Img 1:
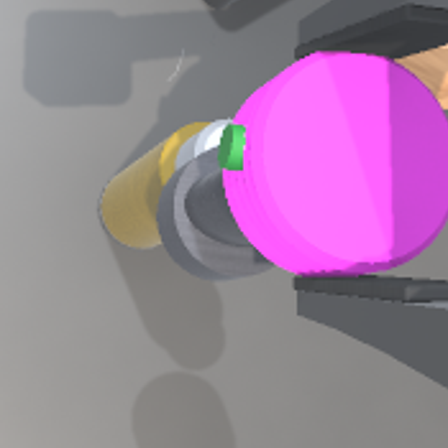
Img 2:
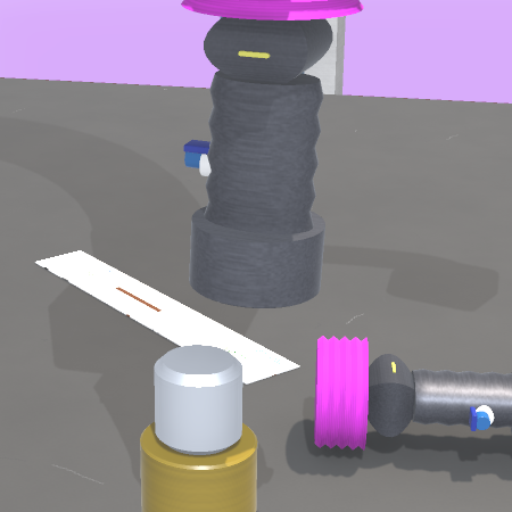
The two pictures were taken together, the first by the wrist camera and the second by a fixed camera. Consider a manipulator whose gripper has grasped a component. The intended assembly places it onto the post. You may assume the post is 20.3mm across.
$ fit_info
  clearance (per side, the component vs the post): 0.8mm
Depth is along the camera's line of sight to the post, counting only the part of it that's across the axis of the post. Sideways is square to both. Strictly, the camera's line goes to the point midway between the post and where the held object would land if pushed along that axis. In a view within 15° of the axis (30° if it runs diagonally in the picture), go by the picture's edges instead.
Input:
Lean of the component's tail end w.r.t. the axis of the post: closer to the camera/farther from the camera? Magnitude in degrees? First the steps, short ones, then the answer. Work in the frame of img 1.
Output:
If it were straight, the component would be seen about 21° from end-on
It's seen about 19° from end-on
Its tail end leans 21 - 19 = 2° closer to the camera, so its leading end points farther from the camera
Final answer: Closer, 2 deg

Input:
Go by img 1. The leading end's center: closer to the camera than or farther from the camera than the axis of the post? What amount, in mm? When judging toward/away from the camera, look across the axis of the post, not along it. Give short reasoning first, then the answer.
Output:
Img 1: leading end at (218, 218), post at (234, 155)
Img 2: leading end at (254, 283), post at (198, 359)
Let g be the gap along the axis, d the offset away from img 1's camera, and s the offset downward in img 1
s ≈ 12.3 mm
In img 1 it looks -10.8 mm out along the axis: 0.4 g + 0.92 d - 0.05 s = -10.8
In img 2 it looks 18.0 mm out along the axis: 0.9 g - 0.1 d + 0.42 s = 18.0
Solving: g = 12.4 mm, d = -16.5 mm
Final answer: Closer, 16.5 mm

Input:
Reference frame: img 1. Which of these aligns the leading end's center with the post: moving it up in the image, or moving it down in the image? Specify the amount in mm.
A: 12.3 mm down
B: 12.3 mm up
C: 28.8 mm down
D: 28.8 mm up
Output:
B
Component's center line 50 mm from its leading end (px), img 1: (294, 186)
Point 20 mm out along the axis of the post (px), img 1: (263, 139)
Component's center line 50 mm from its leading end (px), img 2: (266, 75)
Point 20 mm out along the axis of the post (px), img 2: (198, 278)
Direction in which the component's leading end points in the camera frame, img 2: [0.01, 0.93, 0.36]
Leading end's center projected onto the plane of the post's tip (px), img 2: (253, 331)
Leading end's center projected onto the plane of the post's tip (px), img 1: (201, 225)
